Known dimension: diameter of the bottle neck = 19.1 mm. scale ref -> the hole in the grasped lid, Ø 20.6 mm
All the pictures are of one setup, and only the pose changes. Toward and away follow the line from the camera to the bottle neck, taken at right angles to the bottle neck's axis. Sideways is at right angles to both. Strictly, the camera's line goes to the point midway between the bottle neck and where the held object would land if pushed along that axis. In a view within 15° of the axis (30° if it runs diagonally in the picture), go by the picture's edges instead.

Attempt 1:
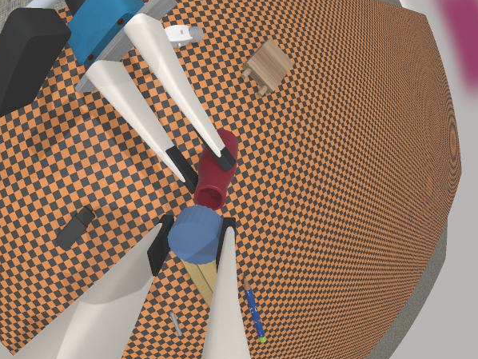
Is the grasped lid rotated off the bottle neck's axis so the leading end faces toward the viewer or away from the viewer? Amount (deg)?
8° away
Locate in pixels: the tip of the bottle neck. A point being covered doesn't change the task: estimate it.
(209, 198)
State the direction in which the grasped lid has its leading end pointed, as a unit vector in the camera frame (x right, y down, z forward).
[0.06, -0.28, 0.96]

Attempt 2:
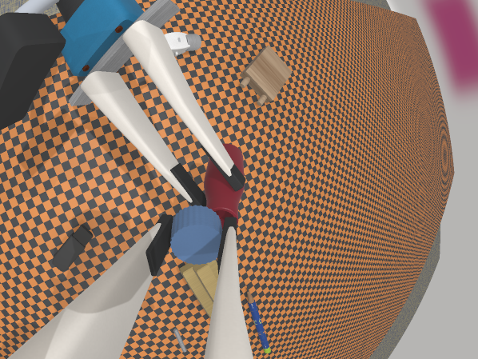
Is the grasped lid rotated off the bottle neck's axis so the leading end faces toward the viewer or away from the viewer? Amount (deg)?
6° away
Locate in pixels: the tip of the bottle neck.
(221, 221)
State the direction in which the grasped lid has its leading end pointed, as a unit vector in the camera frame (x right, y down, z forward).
[-0.18, -0.32, 0.93]

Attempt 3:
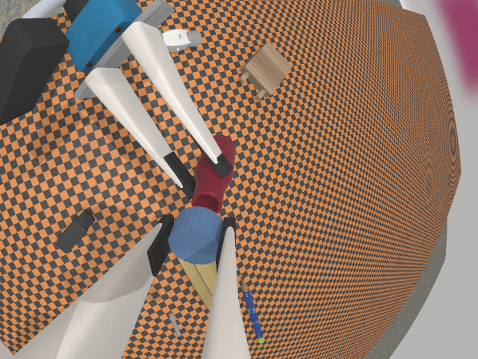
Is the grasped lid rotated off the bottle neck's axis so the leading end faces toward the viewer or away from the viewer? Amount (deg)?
1° away
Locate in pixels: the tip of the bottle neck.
(206, 204)
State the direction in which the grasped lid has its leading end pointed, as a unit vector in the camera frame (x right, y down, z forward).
[0.06, -0.40, 0.91]

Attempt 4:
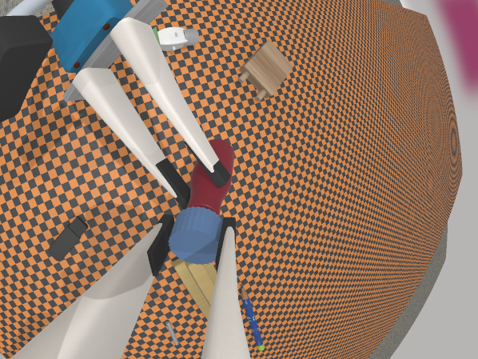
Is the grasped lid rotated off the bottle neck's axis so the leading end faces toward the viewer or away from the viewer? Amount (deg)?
0°
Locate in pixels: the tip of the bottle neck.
(201, 217)
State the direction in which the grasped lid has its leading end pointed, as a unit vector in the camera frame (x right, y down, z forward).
[0.02, -0.42, 0.91]

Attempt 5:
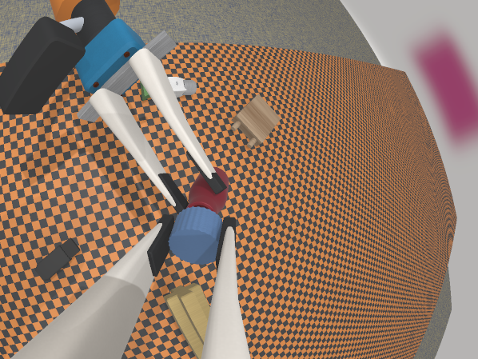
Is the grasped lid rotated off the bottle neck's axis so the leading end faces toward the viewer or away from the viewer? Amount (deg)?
18° toward
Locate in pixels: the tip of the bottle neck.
(200, 217)
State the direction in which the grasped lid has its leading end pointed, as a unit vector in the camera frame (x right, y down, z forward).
[0.02, -0.42, 0.91]

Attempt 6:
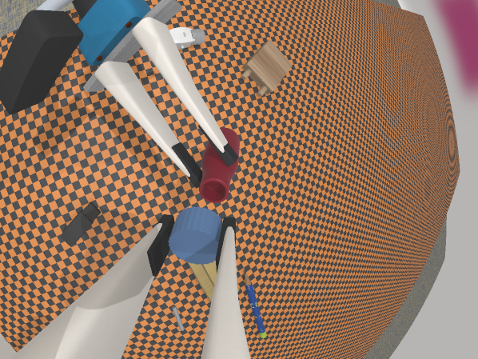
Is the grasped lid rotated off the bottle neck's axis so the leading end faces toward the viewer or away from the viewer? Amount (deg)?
0°
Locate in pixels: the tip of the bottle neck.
(213, 191)
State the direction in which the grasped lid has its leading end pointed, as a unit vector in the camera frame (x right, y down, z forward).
[0.02, -0.42, 0.91]
